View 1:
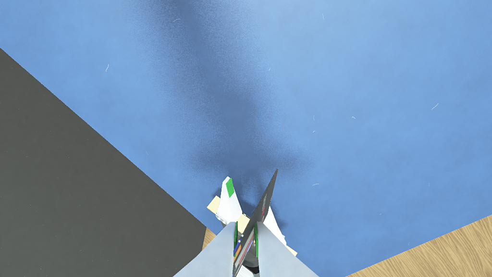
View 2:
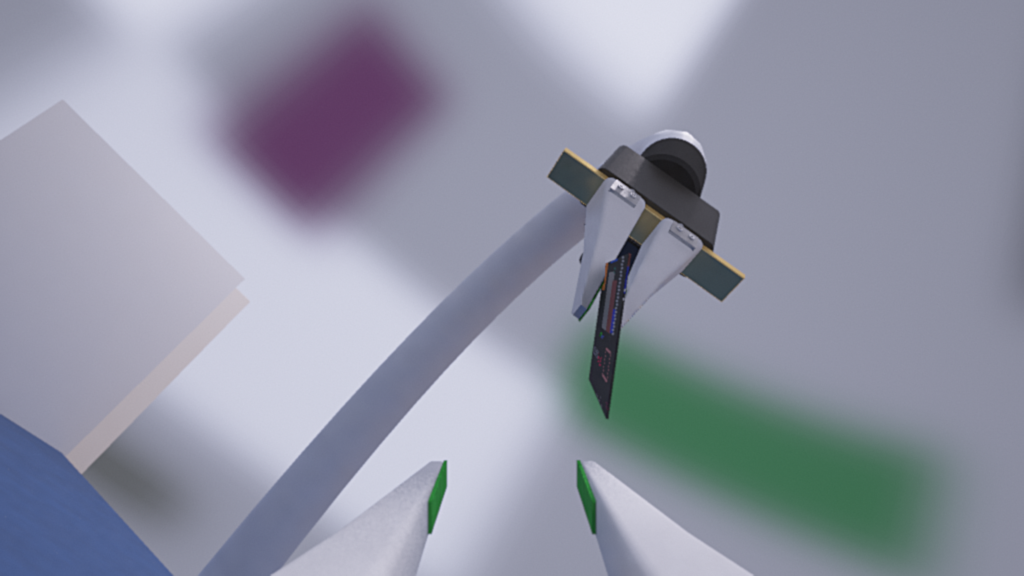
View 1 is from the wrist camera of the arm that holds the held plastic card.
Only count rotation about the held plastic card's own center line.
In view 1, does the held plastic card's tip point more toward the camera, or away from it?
away
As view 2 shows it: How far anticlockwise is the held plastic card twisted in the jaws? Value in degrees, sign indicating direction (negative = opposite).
28
